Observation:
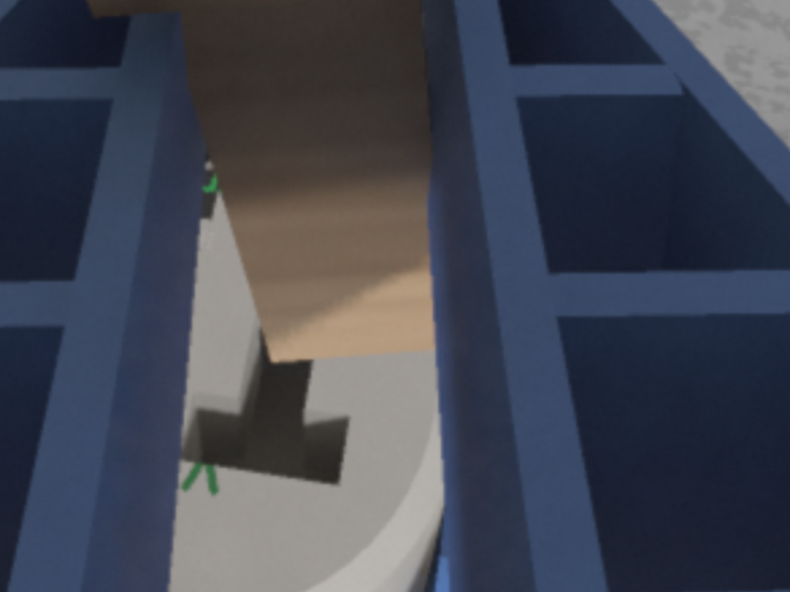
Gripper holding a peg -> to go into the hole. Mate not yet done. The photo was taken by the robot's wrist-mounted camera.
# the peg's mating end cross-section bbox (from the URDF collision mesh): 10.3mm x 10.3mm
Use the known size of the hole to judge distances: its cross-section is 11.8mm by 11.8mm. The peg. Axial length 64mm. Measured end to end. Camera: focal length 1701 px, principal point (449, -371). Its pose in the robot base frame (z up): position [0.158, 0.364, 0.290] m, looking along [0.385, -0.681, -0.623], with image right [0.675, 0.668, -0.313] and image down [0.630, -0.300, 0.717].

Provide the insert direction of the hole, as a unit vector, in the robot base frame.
[0.66, -0.75, 0.03]
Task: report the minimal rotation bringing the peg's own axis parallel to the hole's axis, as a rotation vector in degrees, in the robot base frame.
[-1, -1, -5]
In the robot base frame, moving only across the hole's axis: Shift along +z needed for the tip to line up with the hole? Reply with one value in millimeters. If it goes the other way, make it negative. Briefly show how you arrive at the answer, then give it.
Move right ≈ -5.5 mm, along [0.71, 0.61, -0.35]
Move to the far side ≈ 2.3 mm, along [-0.25, -0.25, -0.94]
z: -5.5 × -0.35 + 2.3 × -0.94 = -0.2 mm
Answer: -0.2
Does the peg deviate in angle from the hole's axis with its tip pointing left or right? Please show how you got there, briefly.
Tip at (357, 269)
30 mm back along its center line: (315, 27)
If it were straight, that would be at (373, 32)
The difference has a component of 57.8 px left
At about 21.05 px/mm, that's 57.8 / 21.05 = 2.7 mm
Its back end leans asin(2.7 / 30) = 5° that way, so its tip points right
Answer: right
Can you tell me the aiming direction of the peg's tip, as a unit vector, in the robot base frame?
[0.72, -0.69, 0.00]
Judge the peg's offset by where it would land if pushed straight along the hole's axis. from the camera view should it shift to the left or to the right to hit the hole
to the left
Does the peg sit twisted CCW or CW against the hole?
It sits twisted 11° CCW.
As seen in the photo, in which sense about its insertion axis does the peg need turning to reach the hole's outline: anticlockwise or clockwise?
clockwise
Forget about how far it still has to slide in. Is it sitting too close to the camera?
Yes
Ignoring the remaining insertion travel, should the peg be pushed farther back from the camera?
Yes.
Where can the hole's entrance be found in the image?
(274, 388)
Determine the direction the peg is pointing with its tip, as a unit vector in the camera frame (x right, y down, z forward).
[0.03, 0.67, 0.75]
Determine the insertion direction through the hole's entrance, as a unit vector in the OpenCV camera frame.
[-0.06, 0.66, 0.75]
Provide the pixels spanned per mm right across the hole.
13.5
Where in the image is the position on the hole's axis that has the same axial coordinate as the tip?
(268, 233)
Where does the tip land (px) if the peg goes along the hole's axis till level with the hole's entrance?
(348, 420)
